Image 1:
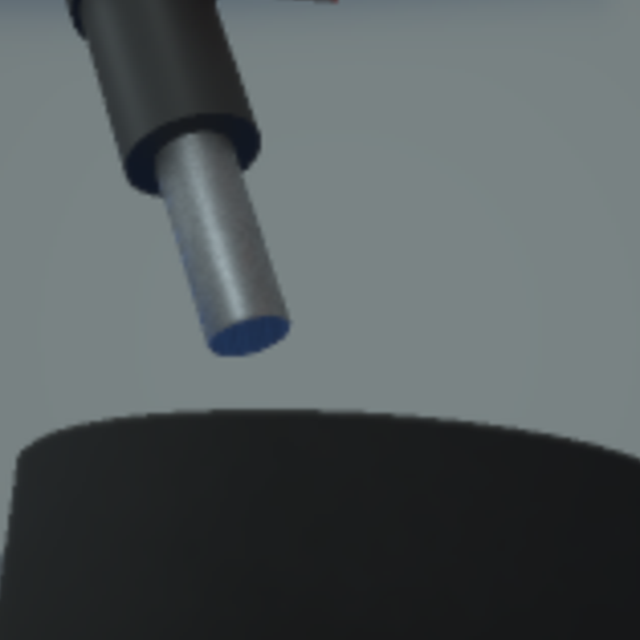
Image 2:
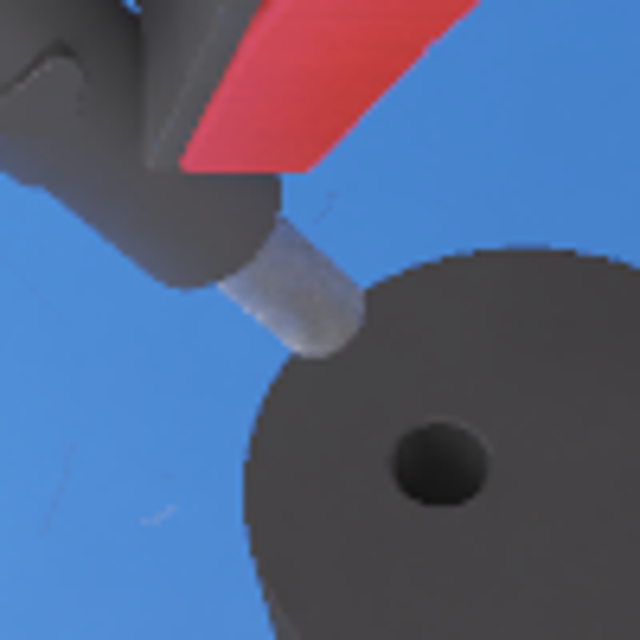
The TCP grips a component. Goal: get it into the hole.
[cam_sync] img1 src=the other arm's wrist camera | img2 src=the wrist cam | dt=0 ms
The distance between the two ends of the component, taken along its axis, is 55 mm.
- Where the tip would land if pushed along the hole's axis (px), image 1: [236, 511]
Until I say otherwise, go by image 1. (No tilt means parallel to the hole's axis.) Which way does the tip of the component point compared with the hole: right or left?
Right
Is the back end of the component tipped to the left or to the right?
left
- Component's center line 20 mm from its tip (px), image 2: [190, 198]
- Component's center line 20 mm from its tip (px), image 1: [187, 137]
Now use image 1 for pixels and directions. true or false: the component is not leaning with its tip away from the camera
true
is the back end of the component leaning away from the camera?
yes
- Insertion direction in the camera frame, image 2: [0.27, 0.59, 0.76]
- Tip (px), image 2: [323, 315]
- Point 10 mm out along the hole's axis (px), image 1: [294, 359]
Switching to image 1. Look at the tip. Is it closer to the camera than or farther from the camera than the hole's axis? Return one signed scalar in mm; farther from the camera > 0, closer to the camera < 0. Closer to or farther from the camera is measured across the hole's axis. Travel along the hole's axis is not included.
+8.4
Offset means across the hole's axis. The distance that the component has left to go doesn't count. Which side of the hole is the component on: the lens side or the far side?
the far side
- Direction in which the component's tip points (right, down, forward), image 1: [0.30, 0.86, -0.40]
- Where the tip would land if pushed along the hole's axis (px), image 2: [341, 406]
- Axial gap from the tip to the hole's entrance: 14.0 mm
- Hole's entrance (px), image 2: [440, 462]
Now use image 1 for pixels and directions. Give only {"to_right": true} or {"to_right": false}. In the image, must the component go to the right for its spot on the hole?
{"to_right": true}
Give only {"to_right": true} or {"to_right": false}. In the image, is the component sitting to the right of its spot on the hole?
{"to_right": false}
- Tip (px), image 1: [250, 337]
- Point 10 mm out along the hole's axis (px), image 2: [431, 399]
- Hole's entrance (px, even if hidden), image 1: [284, 496]
